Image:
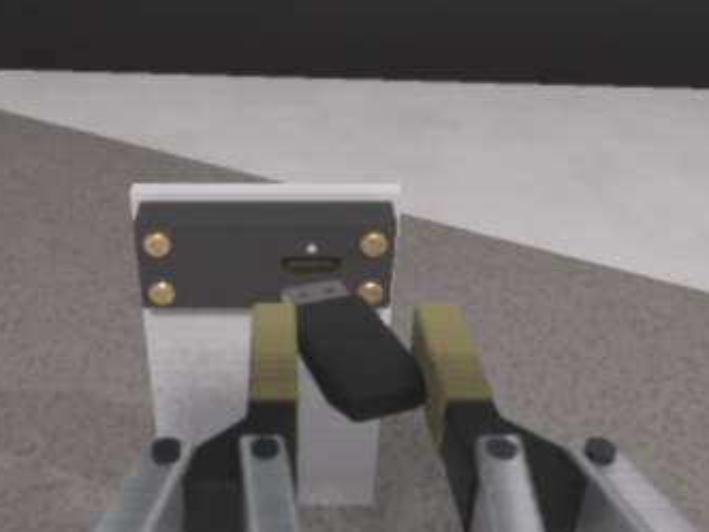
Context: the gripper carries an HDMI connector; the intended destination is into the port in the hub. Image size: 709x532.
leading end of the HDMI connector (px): (310, 292)
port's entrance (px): (311, 266)
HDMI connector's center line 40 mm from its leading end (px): (384, 398)
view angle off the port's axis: 35 degrees
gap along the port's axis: 10 mm
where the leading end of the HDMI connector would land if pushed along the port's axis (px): (308, 267)
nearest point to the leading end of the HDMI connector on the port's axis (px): (312, 290)

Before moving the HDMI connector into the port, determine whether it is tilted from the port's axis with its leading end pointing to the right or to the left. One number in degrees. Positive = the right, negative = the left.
-18

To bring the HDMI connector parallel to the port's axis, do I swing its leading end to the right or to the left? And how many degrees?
right, 18 degrees

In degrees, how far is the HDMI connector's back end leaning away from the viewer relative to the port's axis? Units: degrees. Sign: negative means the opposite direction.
-4

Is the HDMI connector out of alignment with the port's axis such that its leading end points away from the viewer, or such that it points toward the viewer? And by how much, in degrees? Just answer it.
away, 4 degrees

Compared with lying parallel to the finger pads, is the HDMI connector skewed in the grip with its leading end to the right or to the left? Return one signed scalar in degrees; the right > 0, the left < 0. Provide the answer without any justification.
-18
